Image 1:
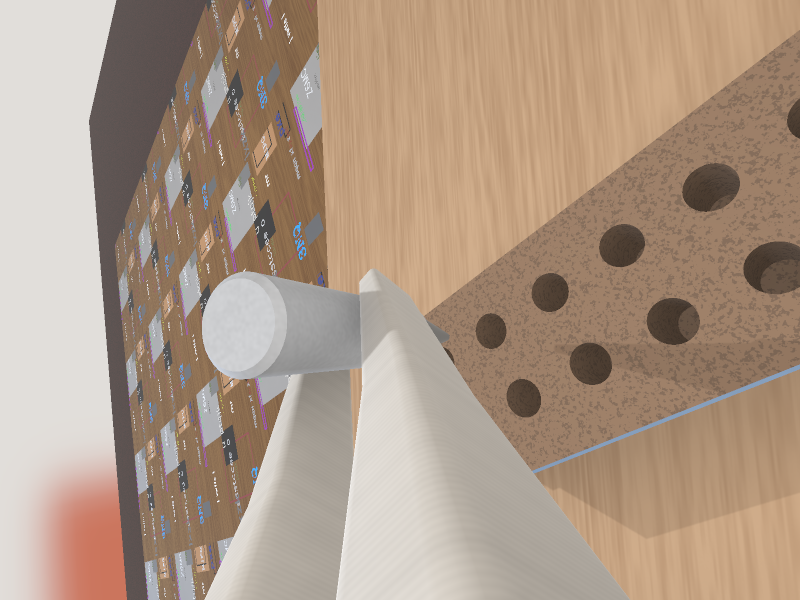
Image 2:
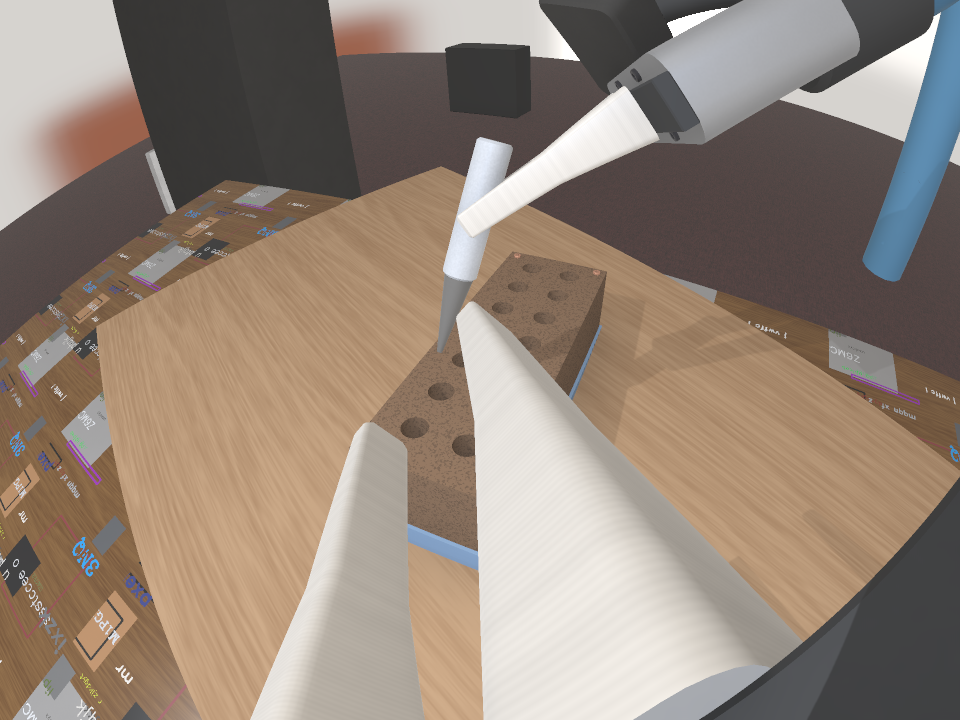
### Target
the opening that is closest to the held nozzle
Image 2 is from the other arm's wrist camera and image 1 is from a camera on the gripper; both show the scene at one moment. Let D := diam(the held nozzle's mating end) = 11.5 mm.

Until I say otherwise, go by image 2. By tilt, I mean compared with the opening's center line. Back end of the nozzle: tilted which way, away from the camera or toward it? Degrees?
Away from the camera, 12°
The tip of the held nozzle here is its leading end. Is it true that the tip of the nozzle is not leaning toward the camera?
No
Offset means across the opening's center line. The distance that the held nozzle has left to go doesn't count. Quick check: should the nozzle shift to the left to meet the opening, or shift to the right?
It should shift to the left.
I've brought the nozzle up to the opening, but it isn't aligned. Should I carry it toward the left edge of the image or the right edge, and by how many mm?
The left edge, 0.8 mm
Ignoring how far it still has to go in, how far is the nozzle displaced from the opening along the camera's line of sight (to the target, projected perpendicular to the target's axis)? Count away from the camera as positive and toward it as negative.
-1.8 mm
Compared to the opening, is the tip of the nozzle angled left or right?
Left.
